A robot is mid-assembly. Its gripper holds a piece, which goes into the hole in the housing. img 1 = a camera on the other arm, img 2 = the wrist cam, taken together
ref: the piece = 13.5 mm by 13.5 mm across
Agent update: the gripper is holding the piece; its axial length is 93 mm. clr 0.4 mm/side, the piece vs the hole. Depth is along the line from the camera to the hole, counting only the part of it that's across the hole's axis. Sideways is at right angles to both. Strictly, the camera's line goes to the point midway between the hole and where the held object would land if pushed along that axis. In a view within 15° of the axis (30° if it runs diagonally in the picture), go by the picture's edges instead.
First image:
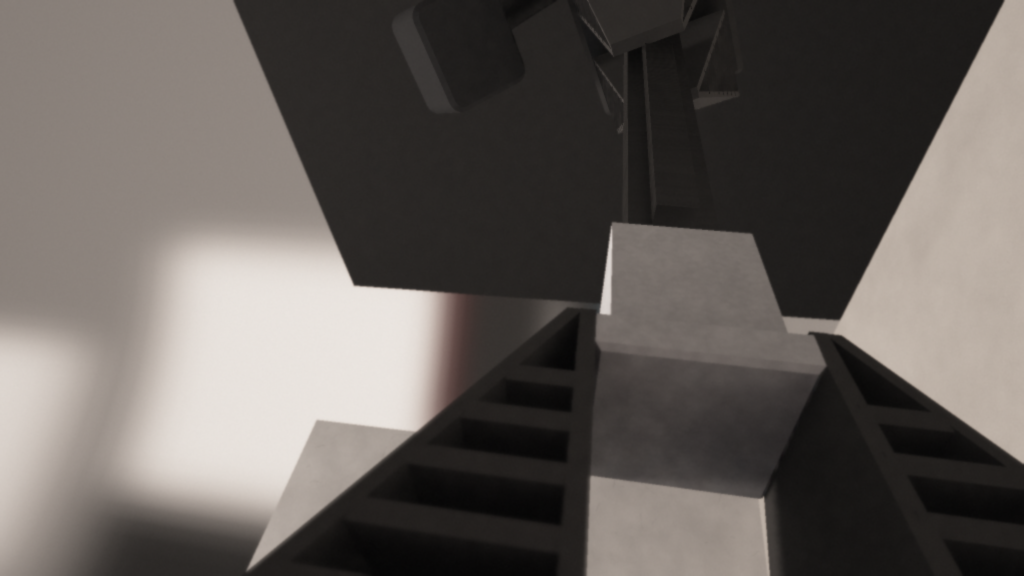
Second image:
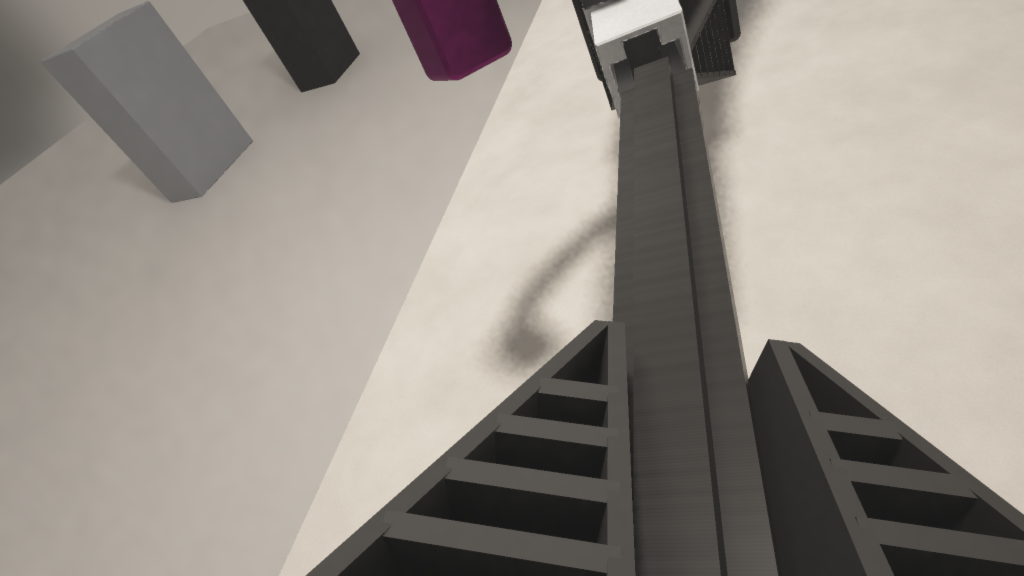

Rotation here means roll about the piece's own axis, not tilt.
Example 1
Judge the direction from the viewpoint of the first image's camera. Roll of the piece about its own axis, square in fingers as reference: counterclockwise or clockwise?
Clockwise
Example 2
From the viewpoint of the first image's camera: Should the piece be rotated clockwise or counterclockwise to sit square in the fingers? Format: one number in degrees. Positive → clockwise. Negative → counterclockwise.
-24
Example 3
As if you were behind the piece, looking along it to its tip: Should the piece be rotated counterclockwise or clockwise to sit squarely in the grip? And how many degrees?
Clockwise, 24°
